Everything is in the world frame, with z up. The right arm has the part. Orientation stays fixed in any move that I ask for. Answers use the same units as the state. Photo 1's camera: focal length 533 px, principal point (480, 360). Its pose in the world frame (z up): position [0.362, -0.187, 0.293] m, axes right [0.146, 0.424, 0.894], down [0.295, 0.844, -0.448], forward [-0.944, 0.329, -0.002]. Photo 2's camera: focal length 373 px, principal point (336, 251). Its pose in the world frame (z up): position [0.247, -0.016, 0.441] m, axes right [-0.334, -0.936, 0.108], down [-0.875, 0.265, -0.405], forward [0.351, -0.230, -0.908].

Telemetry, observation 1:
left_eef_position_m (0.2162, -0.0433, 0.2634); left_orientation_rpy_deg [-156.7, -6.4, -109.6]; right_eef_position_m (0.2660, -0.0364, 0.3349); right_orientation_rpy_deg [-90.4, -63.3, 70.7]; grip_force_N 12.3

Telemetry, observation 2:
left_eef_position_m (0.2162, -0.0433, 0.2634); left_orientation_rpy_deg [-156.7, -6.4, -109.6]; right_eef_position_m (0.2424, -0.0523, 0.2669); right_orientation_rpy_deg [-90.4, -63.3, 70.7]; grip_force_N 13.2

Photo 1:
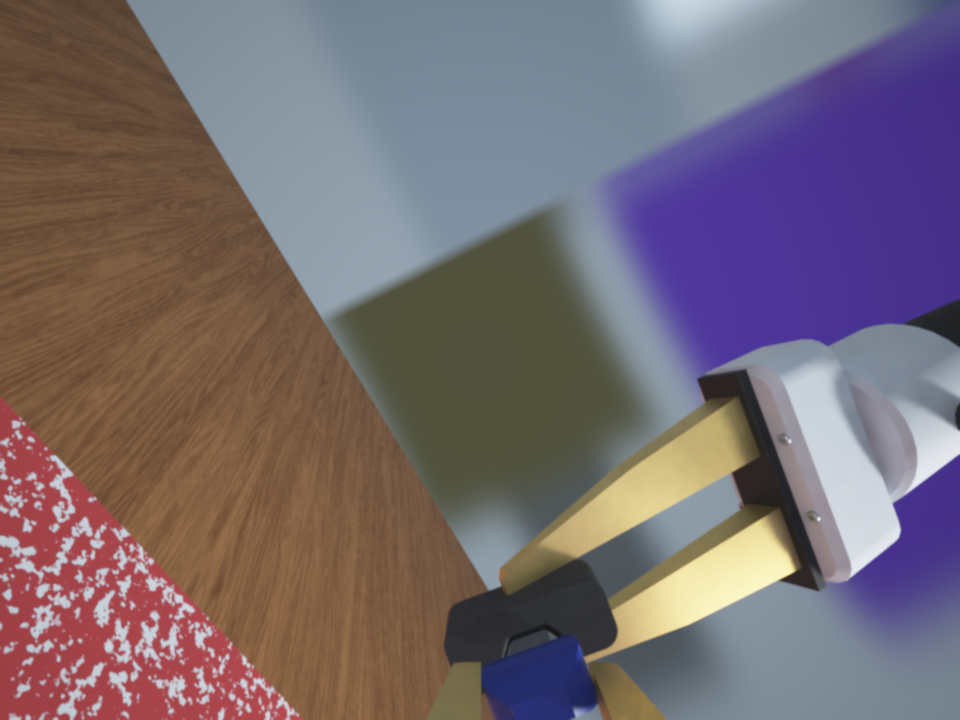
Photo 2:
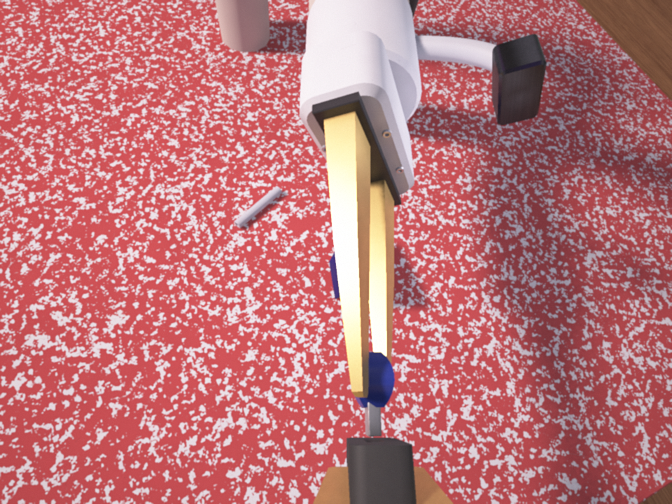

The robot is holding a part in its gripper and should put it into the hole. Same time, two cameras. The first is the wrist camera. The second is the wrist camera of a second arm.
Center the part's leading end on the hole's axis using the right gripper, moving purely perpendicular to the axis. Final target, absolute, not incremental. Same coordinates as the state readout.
(0.2424, -0.0523, 0.2669)
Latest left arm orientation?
[-156.7, -6.4, -109.6]
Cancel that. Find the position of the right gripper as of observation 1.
(0.2660, -0.0364, 0.3349)
